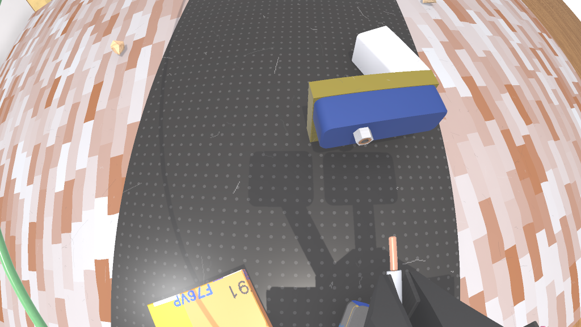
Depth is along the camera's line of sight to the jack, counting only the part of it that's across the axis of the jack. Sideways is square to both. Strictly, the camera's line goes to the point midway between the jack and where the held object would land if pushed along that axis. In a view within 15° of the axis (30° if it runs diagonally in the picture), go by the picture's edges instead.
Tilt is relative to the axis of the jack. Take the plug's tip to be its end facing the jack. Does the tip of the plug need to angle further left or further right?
Further left
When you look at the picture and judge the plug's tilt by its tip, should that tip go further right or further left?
The tip should go further left.
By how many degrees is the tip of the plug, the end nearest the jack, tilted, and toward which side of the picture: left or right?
10° to the right
